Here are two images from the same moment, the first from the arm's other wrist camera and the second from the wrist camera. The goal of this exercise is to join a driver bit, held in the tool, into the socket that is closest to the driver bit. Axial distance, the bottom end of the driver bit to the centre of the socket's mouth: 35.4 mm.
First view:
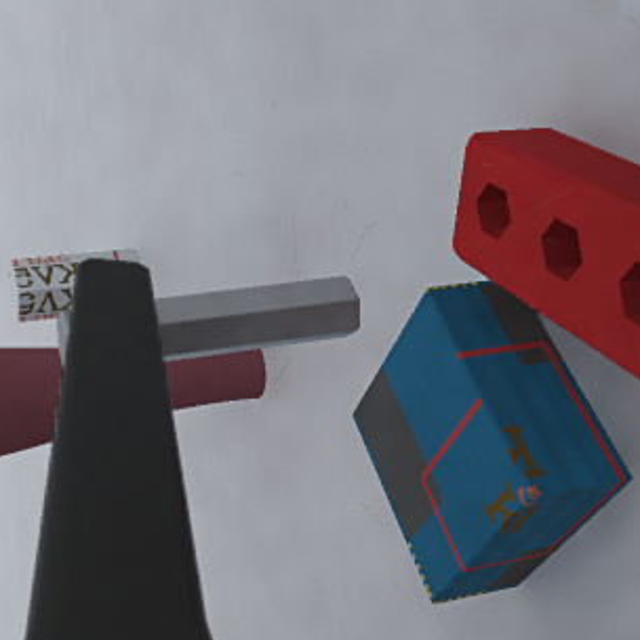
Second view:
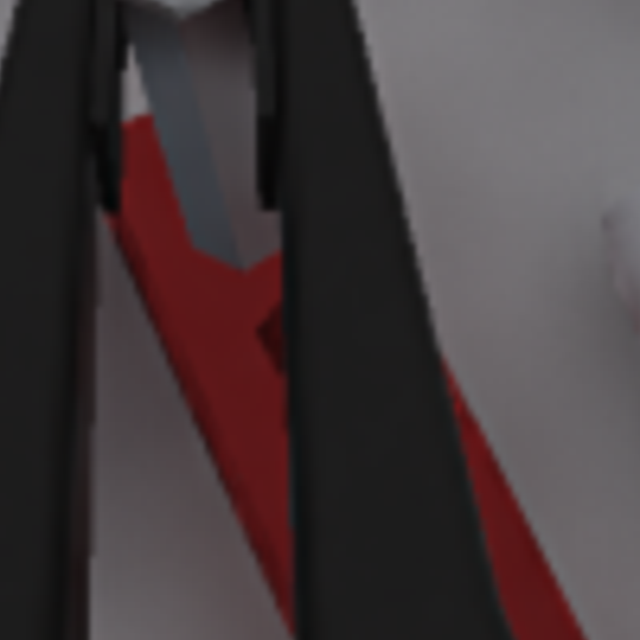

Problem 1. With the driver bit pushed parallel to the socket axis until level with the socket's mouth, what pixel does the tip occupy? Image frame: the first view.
(557, 281)

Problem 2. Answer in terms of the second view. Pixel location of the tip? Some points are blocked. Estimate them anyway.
(243, 221)

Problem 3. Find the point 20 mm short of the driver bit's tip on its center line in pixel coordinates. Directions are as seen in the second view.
(214, 109)

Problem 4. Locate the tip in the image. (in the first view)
(349, 306)

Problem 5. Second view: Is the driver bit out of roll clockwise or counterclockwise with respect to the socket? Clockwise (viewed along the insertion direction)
clockwise

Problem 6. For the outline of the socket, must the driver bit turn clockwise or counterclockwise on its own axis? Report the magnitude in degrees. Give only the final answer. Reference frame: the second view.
21.9° counterclockwise

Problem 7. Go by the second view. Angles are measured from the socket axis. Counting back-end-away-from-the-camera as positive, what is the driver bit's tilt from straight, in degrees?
2.3 degrees

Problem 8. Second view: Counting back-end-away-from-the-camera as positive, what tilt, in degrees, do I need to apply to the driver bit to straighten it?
-2.3 degrees

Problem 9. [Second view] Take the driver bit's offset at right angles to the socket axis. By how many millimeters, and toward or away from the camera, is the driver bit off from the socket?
2.0 mm toward the camera.

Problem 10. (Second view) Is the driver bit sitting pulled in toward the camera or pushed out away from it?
Pulled in toward the camera, 2.0 mm.

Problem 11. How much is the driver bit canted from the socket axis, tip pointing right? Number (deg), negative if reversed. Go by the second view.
3.2

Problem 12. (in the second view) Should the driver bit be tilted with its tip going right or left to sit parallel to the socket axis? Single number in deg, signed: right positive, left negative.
-3.2

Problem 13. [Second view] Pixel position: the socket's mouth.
(307, 335)

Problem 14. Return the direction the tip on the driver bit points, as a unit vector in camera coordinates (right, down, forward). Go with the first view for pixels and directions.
[0.97, -0.10, 0.23]

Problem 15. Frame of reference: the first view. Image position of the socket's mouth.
(561, 249)

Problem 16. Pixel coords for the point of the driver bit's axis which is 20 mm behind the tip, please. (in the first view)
(216, 323)

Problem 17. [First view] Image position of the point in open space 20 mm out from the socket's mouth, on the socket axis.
(446, 262)

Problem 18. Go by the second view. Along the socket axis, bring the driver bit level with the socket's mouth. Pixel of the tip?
(259, 359)

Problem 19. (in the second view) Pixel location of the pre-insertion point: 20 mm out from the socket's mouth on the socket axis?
(303, 261)

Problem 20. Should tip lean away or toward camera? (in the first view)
away

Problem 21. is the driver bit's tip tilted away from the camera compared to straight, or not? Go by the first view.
no

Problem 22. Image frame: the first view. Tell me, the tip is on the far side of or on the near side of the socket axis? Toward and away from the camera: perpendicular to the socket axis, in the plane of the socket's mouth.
far side

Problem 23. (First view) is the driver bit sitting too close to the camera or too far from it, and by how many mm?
too far from the camera, 2.0 mm
